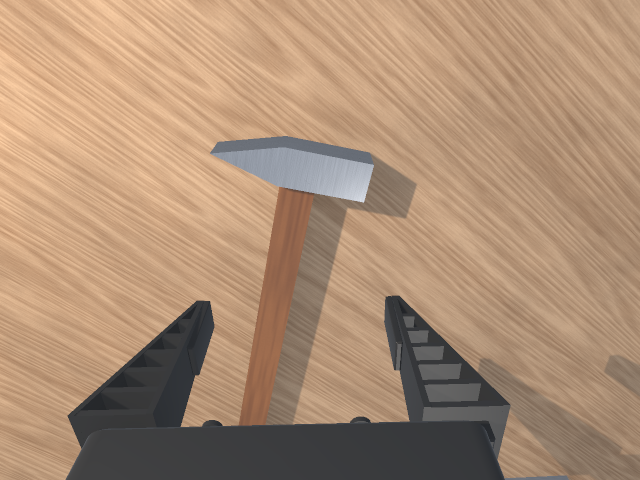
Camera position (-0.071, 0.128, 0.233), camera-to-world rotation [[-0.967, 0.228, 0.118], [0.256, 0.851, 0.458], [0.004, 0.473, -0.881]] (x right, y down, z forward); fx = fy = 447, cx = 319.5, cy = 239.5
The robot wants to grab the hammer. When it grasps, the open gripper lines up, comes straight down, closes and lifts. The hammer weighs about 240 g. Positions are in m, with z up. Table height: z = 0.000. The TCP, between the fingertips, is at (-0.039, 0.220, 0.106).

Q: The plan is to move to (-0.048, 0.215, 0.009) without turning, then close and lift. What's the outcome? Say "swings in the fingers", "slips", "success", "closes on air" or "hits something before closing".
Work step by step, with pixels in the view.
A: Open fingertips: (262, 192) and (375, 188)
Their height above the table: 0.009 m
Way in: clear.
The fingers overlap it by 0.012 m from their tips.
Width at the pads: 0.047 m
Once gripped, the pads press on it about 15° from head-on.
Weight: about 240 g
Center of mass: (300, 194), 0.012 m horizontally from the middle of where it's gripped
The pads can hold that.
Answer: success

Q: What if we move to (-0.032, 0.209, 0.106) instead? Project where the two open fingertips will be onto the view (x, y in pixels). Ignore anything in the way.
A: (181, 292) and (358, 287)

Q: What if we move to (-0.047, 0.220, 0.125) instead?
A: (223, 346) and (417, 341)

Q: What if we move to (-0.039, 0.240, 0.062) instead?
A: (247, 288) and (380, 284)
